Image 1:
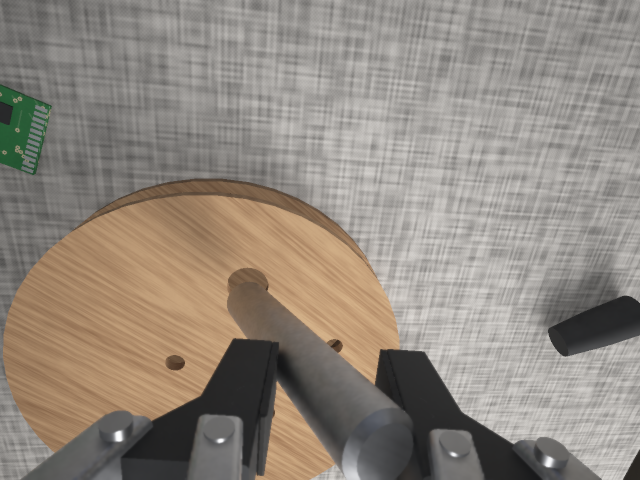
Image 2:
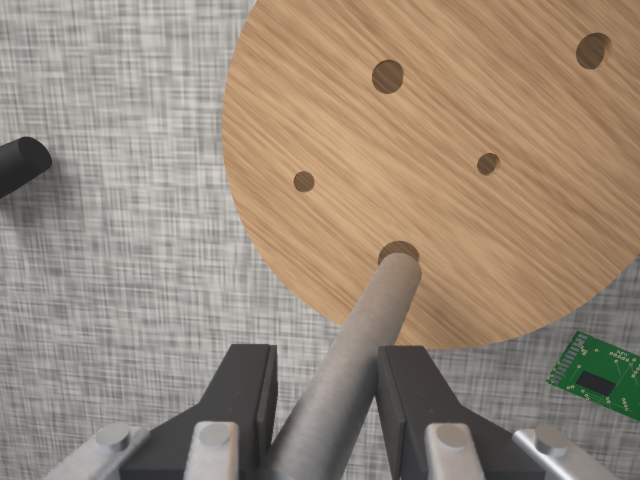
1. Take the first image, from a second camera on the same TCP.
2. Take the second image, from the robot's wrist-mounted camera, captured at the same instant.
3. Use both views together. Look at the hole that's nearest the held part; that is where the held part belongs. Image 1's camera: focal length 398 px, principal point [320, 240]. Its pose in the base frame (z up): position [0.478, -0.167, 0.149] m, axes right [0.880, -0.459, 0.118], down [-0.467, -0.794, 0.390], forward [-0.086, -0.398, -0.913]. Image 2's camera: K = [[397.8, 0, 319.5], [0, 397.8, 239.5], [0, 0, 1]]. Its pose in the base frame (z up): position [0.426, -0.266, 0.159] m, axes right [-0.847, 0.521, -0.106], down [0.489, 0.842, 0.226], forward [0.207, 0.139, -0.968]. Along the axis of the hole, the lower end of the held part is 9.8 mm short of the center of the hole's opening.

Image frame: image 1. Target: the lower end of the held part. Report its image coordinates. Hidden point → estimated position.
[246, 300]
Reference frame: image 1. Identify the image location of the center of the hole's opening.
[247, 286]
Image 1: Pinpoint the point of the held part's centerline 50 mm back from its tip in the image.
[304, 365]
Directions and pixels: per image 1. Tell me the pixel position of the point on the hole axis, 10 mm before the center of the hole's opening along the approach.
[246, 300]
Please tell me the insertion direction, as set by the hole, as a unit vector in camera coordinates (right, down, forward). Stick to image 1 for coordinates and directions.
[-0.12, -0.39, 0.91]
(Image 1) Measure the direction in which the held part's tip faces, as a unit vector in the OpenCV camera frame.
[-0.43, -0.16, 0.89]
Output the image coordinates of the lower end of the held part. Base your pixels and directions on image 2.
[401, 269]
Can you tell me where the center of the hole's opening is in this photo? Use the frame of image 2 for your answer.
[398, 261]
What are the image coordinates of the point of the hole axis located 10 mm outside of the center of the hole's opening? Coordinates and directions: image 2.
[401, 269]
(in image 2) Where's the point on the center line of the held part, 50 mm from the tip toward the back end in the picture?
[349, 374]
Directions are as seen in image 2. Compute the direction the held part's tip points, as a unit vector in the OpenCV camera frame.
[0.41, -0.42, 0.81]
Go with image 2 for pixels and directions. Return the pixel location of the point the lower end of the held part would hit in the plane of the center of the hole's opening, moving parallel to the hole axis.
[399, 261]
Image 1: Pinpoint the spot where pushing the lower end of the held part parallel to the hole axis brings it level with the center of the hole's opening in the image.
[247, 286]
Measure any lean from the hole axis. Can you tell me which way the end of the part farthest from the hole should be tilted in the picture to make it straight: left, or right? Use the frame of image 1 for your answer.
Left
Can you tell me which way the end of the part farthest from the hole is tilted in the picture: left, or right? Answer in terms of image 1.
Right
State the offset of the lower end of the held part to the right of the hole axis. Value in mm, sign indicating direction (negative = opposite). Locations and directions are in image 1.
0
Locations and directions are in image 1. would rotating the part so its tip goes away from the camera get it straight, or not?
no
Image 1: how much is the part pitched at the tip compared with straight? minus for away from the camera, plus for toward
-15°
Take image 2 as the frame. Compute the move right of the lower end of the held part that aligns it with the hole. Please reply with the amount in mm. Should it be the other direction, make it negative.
0
